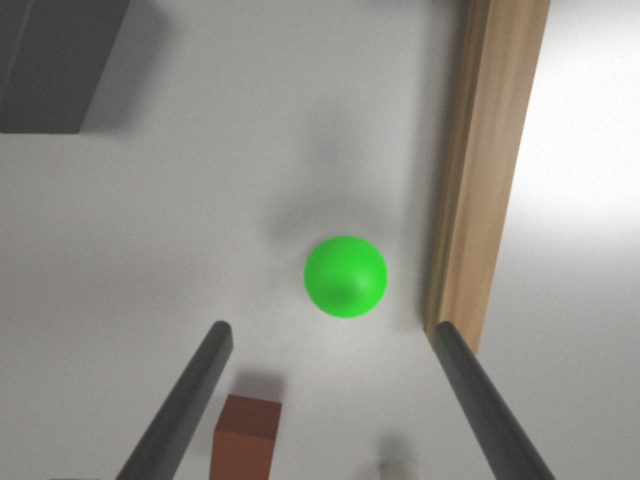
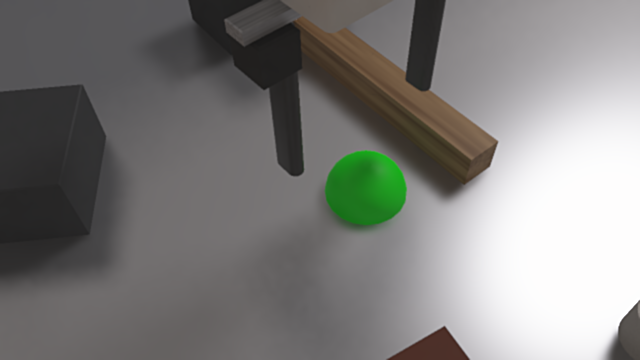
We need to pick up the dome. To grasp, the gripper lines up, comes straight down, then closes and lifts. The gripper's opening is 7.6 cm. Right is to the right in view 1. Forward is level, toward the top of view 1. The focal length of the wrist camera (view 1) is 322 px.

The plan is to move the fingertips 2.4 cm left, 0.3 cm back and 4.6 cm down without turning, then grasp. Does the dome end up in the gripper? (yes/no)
no
